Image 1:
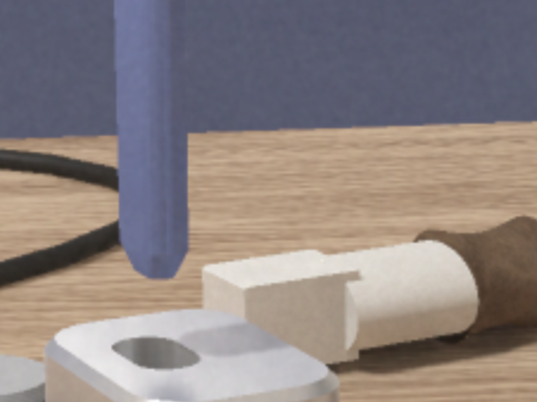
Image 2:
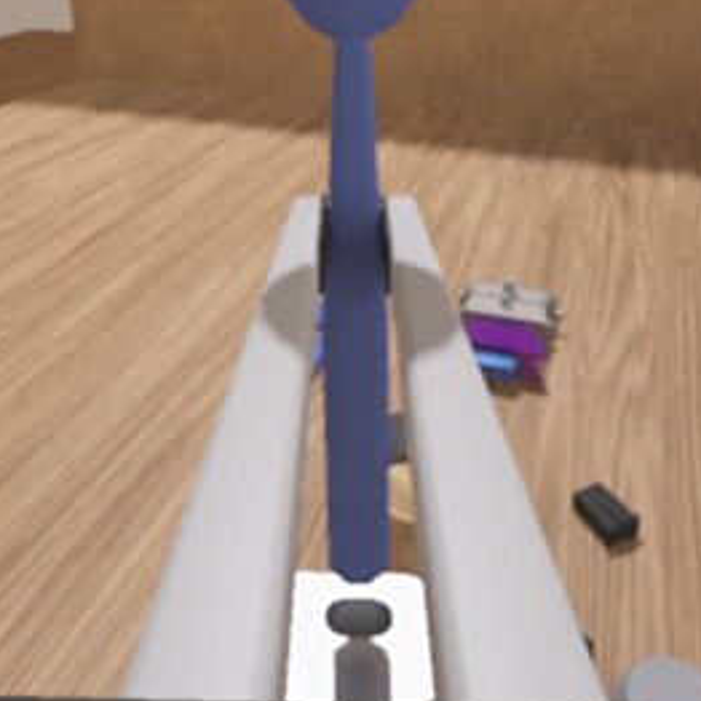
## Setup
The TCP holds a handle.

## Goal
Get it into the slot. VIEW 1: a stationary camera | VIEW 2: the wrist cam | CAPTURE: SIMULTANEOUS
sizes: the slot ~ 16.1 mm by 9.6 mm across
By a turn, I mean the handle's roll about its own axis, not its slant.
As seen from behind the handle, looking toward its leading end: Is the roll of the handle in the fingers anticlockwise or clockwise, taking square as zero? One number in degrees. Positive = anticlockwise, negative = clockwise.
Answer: 0

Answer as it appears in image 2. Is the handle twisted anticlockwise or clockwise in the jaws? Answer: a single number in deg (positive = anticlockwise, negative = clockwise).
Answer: 0

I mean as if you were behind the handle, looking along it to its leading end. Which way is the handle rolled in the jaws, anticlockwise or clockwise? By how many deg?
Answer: 0 degrees
